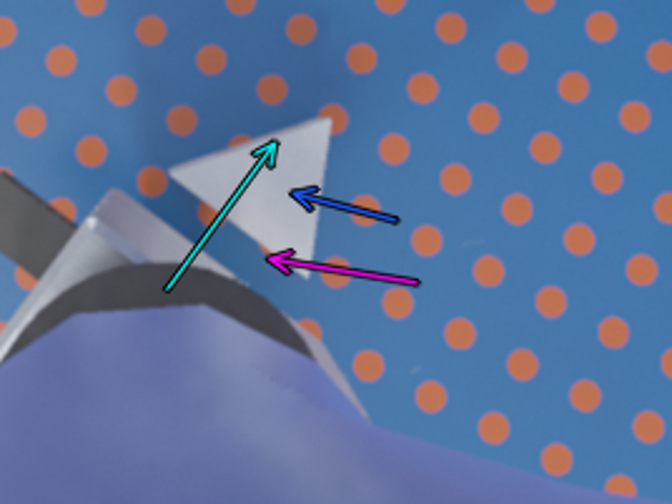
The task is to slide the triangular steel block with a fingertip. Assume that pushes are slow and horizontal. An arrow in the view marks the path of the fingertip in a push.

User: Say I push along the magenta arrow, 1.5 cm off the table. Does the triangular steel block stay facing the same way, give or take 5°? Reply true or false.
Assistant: false
